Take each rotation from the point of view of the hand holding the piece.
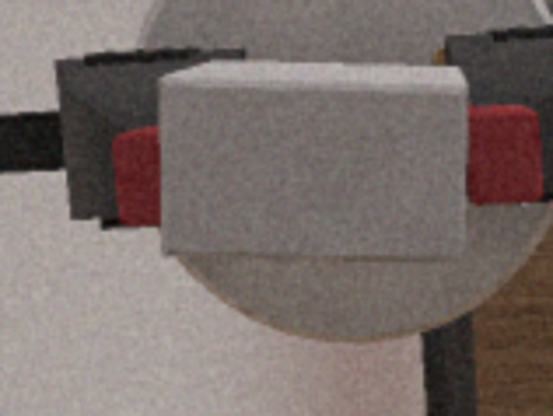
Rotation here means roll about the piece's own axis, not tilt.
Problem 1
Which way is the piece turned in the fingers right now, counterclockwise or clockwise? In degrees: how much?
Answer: Counterclockwise, 5°
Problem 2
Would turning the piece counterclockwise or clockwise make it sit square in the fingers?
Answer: Clockwise
